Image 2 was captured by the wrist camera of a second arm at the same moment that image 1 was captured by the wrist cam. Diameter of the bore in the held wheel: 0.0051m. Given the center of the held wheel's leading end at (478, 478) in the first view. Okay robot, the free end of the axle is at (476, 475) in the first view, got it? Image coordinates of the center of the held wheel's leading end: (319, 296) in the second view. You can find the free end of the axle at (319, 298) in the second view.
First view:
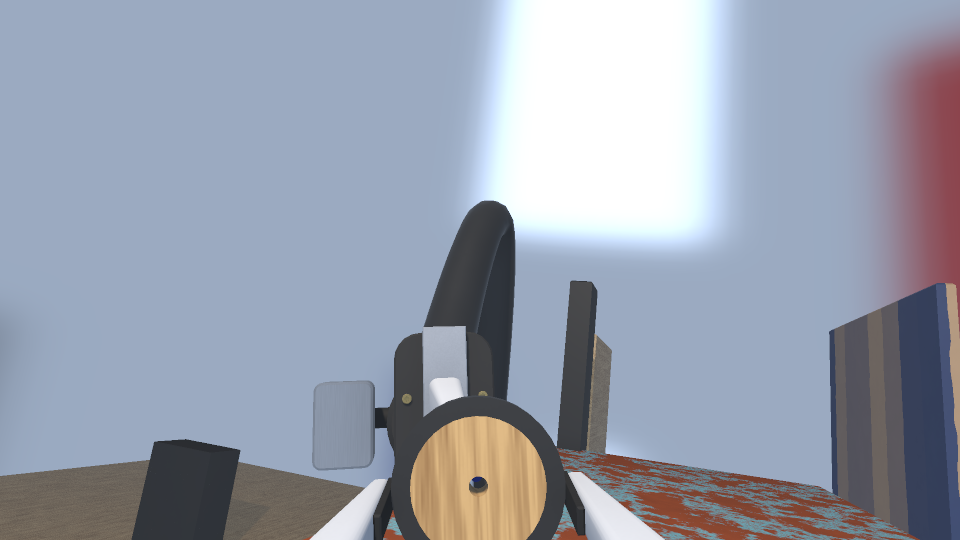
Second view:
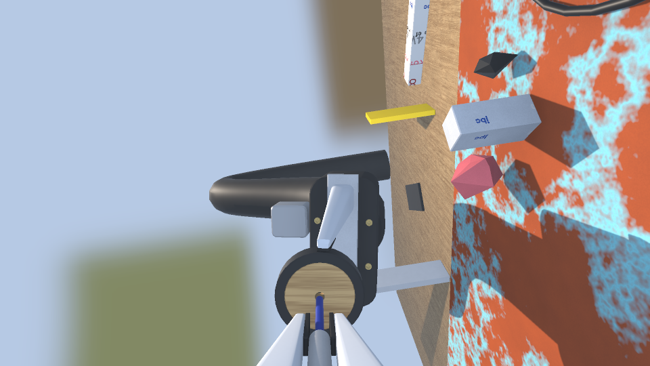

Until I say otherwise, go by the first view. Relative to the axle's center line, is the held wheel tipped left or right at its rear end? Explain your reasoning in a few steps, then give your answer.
Leading end at (478, 478)
10 mm back along its center line: (478, 486)
If it were straight, that would be at (482, 486)
The difference has a component of 4.4 px left
At about 3.76 px/mm, that's 4.4 / 3.76 = 1.2 mm
Its rear end leans asin(1.2 / 10) = 7° that way, so its leading end points right
So: left
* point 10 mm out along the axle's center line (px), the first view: (480, 482)
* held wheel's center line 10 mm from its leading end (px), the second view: (319, 288)
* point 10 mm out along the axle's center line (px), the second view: (319, 292)
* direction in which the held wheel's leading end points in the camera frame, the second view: [0.01, 0.13, -0.99]
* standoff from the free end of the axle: 3.4 mm
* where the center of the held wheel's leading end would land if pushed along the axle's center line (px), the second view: (319, 299)
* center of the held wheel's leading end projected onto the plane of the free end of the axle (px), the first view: (476, 476)
